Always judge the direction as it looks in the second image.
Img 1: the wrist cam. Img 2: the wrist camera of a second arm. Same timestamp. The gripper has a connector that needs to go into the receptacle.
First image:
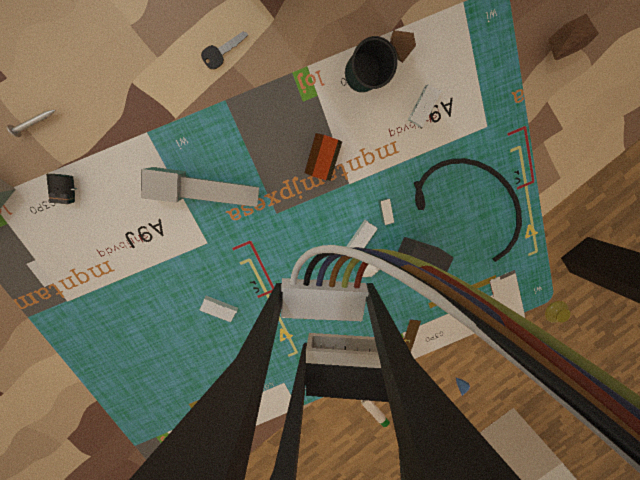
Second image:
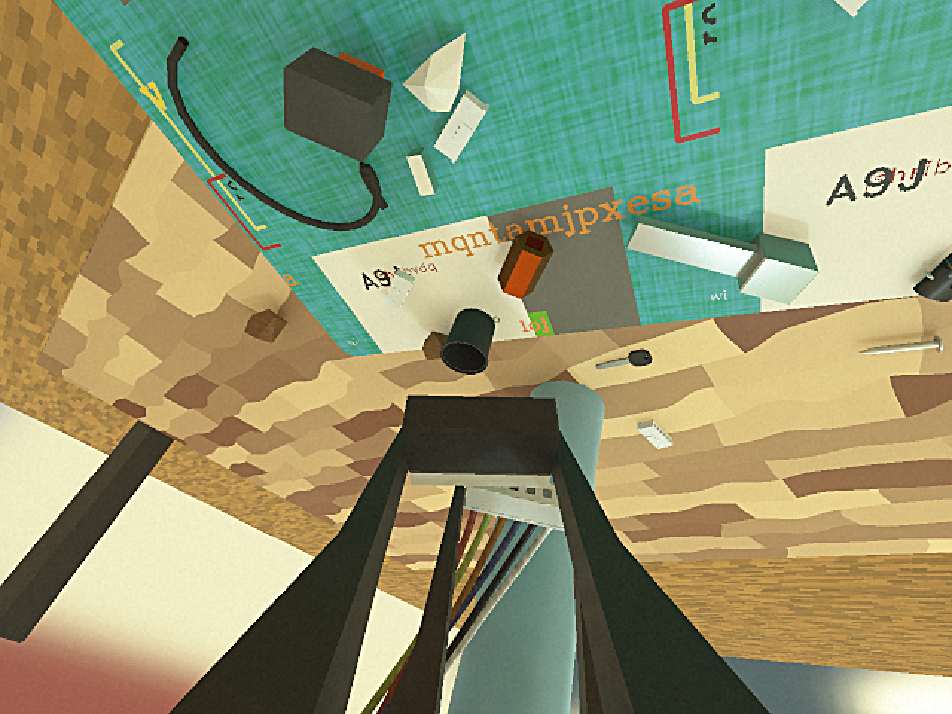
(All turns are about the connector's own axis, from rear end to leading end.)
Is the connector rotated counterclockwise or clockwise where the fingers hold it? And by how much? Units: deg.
clockwise, 6 degrees
